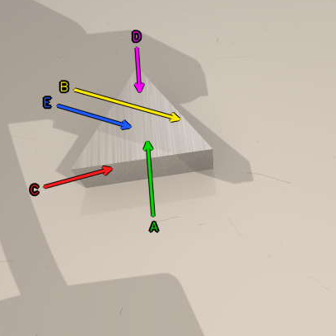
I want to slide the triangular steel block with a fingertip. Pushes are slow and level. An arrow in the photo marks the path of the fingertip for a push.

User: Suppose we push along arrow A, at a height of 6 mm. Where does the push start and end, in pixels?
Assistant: From (153, 215) to (147, 142)

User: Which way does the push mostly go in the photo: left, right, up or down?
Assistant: up

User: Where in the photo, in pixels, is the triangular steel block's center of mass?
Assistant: (144, 135)

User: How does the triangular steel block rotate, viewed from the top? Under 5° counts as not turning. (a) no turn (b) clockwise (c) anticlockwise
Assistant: a
